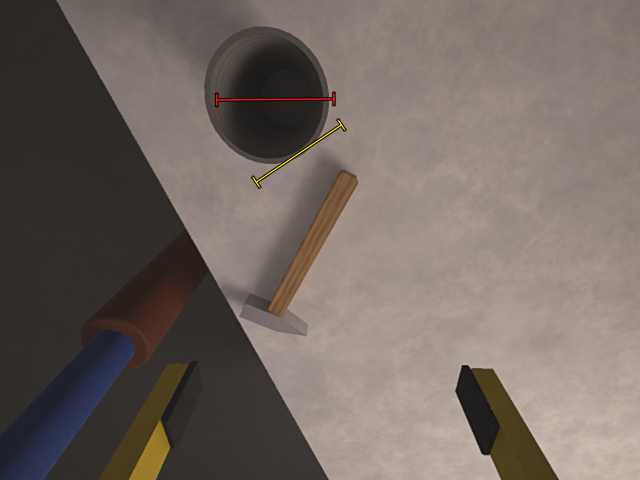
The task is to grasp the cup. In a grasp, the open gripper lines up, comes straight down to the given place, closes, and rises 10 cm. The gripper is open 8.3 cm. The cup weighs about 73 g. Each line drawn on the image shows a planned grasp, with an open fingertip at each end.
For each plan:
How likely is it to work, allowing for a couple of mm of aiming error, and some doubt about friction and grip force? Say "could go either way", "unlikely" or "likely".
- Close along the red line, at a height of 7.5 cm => likely
